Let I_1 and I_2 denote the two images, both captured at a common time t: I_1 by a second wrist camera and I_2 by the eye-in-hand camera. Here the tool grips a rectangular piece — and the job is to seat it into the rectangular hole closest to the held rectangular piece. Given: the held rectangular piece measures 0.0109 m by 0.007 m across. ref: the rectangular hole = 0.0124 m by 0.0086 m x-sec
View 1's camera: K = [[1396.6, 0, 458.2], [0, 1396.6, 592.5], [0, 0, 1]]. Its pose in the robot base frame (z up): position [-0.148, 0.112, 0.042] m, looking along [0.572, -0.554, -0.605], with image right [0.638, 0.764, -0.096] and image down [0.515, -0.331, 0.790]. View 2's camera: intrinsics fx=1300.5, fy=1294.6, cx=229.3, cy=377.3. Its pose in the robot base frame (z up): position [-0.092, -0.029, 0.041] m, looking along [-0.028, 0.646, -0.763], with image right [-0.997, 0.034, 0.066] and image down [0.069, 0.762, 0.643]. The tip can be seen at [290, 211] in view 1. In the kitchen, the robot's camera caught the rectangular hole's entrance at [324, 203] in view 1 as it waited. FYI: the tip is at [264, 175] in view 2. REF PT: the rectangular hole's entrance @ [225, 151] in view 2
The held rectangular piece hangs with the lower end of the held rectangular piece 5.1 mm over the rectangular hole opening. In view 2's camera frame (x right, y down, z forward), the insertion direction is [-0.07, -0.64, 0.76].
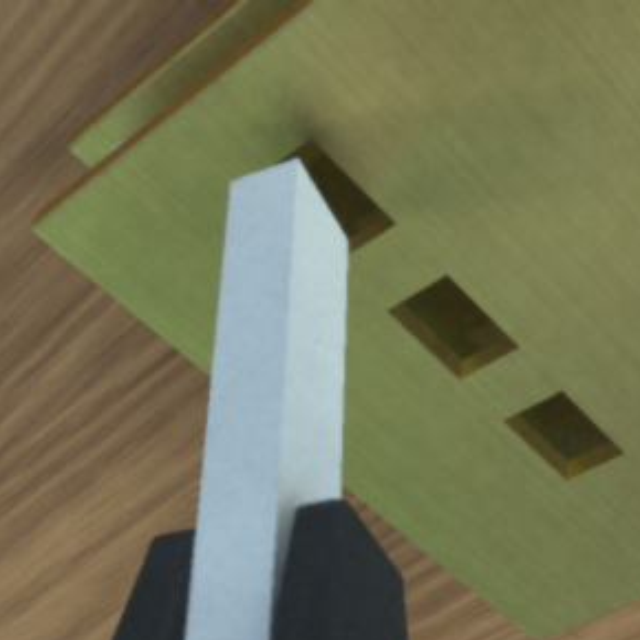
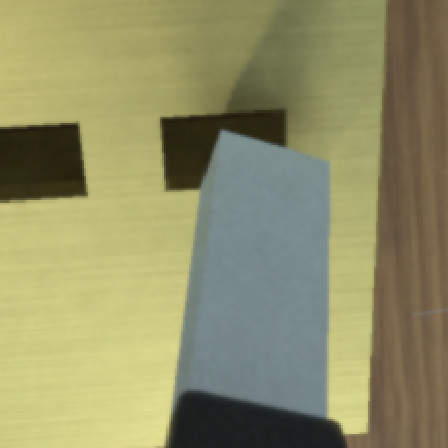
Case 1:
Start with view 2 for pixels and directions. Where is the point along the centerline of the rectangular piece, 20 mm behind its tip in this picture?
[254, 307]
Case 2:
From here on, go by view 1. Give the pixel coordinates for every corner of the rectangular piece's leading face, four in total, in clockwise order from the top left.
[230, 181], [297, 158], [347, 240], [284, 260]
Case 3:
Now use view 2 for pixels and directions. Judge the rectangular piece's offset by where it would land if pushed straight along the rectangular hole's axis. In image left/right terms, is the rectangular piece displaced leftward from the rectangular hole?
No
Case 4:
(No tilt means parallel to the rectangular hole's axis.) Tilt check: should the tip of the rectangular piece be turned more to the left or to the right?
left
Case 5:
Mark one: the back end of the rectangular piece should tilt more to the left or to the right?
right
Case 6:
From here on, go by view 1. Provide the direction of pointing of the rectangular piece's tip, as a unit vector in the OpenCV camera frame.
[-0.02, -0.83, 0.55]
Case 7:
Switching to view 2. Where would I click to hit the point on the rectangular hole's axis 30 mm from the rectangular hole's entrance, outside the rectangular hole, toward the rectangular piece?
[248, 337]
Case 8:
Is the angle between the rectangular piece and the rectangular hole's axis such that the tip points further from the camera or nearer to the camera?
Nearer
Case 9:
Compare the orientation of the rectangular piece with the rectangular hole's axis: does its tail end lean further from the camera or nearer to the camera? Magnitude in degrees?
2.0° further
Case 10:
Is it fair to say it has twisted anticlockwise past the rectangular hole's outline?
No
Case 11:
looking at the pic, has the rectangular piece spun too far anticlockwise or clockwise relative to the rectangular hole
clockwise
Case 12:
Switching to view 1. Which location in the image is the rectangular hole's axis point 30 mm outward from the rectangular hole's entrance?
[271, 417]
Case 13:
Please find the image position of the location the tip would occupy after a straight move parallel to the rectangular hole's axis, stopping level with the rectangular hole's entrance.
[299, 179]
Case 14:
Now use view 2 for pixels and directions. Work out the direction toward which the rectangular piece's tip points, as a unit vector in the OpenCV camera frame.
[0.06, -0.68, 0.73]
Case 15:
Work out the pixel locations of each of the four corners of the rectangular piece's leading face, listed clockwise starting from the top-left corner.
[221, 129], [330, 161], [306, 217], [200, 188]
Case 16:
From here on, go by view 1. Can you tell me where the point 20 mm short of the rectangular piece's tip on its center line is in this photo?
[281, 365]
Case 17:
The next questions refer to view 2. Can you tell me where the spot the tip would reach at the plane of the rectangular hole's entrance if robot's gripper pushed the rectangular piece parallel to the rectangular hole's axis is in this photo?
[260, 148]
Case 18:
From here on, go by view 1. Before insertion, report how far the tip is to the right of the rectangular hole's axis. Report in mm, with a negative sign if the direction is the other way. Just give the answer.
-3.0
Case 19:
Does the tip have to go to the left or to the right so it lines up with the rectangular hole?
Right
